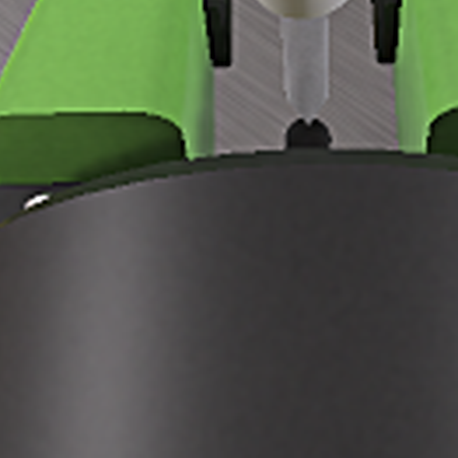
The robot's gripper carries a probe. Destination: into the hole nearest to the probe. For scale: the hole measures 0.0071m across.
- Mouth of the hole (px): x=307, y=139
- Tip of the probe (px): x=308, y=121
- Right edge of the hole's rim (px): x=331, y=139
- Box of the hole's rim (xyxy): [284, 117, 331, 163]
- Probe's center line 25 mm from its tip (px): x=305, y=33
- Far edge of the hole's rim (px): x=307, y=117
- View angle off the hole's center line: 24 deg
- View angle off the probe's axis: 25 deg
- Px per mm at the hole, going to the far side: 6.5
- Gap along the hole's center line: 6.2 mm
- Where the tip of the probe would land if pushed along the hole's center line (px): x=309, y=139
